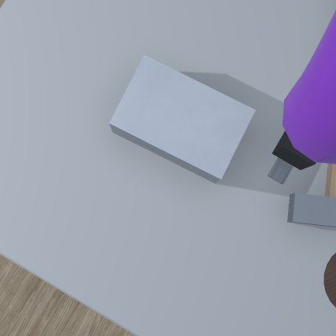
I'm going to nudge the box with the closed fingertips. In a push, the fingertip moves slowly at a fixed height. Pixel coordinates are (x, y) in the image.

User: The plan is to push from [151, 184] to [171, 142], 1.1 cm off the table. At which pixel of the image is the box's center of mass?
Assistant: [180, 121]

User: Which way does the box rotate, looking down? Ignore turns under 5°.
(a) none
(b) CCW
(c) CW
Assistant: a
